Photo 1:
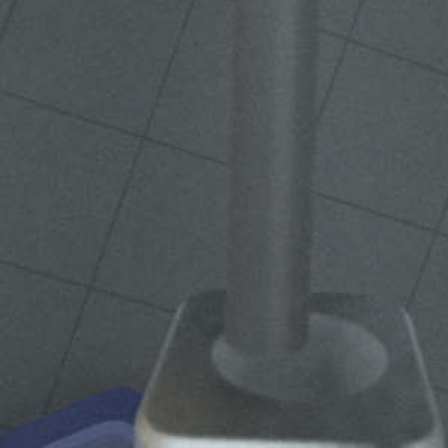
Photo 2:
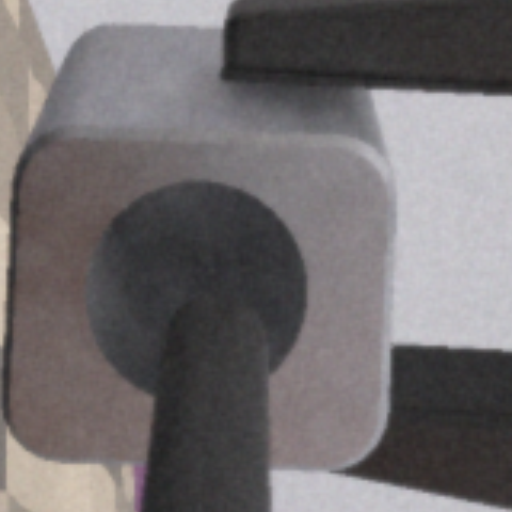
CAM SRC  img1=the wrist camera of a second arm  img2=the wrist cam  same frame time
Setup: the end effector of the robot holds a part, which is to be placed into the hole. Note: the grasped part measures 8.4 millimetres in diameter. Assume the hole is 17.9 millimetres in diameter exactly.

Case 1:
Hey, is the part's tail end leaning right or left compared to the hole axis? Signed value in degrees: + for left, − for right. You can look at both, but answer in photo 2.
0
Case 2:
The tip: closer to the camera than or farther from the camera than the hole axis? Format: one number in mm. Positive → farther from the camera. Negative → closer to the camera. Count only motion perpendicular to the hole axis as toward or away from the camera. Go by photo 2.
3.3
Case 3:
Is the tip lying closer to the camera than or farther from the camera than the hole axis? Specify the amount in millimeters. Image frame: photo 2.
farther, 3.3 mm
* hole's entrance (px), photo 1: [299, 352]
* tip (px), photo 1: [266, 335]
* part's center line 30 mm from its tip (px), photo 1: [275, 37]
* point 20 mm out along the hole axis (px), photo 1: [306, 158]
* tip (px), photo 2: [214, 348]
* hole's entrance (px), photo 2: [196, 292]
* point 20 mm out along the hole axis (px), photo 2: [186, 411]
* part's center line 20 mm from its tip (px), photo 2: [207, 480]
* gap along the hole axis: 2.4 mm
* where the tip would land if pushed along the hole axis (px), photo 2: [215, 335]
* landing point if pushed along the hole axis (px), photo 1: [266, 359]
